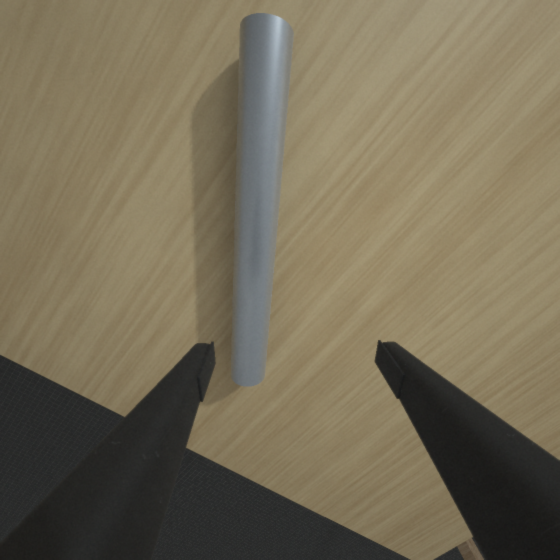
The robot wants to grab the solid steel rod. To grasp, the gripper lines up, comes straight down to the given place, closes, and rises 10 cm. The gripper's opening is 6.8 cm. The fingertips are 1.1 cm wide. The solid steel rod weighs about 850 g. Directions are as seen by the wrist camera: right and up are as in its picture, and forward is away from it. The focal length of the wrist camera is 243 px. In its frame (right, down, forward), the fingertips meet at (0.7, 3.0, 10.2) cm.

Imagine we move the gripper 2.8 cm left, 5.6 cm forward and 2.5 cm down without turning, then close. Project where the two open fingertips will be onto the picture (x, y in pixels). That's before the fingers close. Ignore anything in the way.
(194, 364) and (299, 363)

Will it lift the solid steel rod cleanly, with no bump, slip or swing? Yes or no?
No
